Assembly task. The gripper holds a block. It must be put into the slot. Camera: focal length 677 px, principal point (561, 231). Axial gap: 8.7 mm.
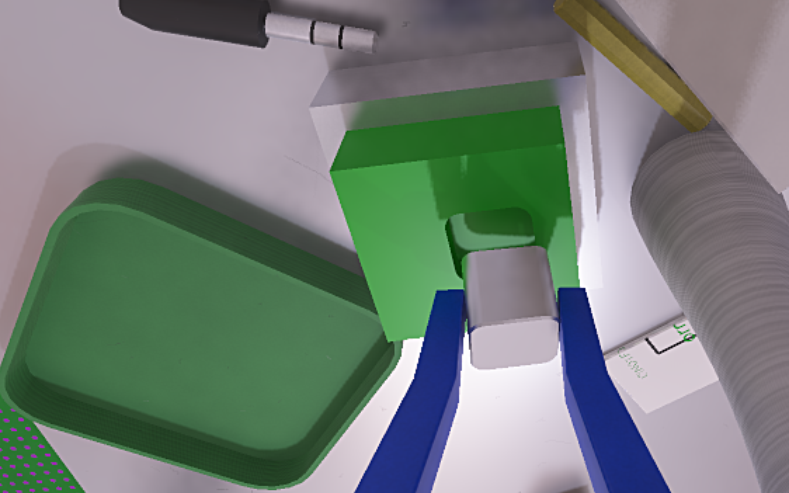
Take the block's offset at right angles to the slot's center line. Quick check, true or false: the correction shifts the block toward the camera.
True

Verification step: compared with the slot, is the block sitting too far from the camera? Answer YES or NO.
YES

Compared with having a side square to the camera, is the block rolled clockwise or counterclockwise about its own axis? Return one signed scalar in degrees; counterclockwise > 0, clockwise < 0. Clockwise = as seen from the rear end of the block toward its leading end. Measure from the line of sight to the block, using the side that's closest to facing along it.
-4

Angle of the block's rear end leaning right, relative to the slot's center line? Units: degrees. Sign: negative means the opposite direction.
7

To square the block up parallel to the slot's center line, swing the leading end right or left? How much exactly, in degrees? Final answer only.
right, 7°

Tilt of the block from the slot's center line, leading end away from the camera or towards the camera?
towards

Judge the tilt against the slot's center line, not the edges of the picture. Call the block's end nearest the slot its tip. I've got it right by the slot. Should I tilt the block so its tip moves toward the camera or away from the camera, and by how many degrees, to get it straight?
Tip away from the camera, 15°

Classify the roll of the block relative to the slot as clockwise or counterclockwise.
clockwise

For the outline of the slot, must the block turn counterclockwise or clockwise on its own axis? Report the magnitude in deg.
counterclockwise, 7°
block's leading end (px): (504, 272)
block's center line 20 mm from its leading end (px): (514, 339)
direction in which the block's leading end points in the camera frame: [-0.16, -0.76, 0.62]
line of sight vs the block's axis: 54°
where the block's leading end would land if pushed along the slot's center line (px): (504, 252)
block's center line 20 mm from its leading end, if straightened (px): (504, 325)
